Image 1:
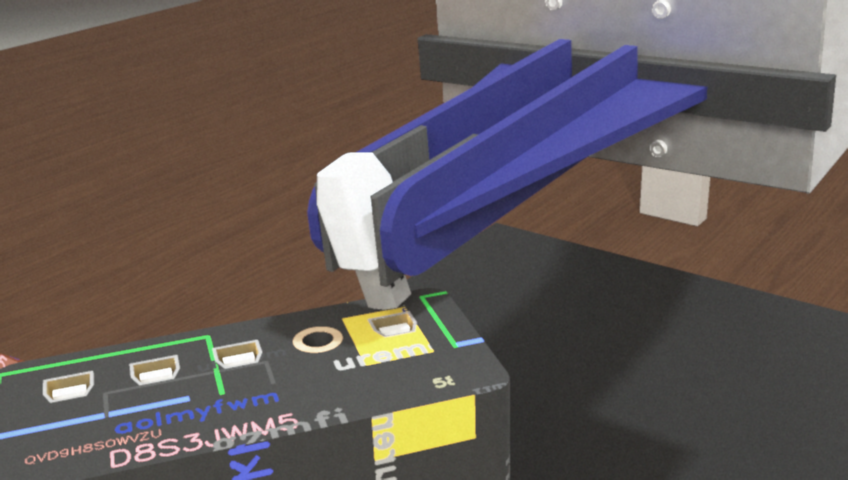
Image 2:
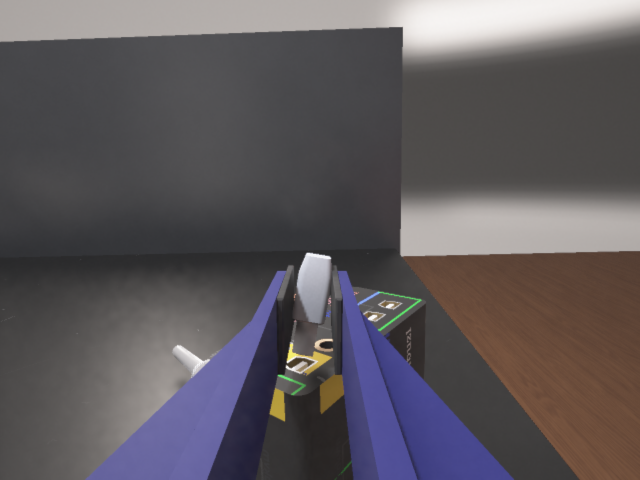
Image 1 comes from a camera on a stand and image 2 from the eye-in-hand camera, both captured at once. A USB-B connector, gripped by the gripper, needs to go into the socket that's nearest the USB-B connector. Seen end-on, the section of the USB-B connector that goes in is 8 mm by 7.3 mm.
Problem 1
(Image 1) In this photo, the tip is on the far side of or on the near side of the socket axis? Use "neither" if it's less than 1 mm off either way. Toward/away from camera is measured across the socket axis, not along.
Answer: Far side

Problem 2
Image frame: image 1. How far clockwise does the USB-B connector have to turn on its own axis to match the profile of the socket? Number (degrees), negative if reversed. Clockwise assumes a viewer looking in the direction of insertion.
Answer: 37

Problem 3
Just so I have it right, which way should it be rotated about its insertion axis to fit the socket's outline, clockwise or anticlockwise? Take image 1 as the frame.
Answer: Clockwise

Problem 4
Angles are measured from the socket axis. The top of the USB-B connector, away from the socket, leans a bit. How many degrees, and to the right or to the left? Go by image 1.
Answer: 14° to the left
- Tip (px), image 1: [391, 300]
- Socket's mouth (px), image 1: [394, 324]
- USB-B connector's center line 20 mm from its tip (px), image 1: [364, 221]
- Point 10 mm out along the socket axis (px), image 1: [392, 285]
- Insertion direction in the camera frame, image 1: [0.04, 0.91, 0.42]
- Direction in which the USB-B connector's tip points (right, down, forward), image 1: [0.28, 0.87, 0.41]
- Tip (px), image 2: [302, 351]
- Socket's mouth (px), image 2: [299, 363]
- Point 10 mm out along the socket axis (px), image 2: [298, 337]
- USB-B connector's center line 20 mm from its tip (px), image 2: [311, 295]
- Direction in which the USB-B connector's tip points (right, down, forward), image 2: [-0.16, 0.99, 0.04]
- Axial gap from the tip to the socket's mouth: 5 mm
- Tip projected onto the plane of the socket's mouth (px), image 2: [303, 365]
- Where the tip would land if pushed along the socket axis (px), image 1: [392, 320]
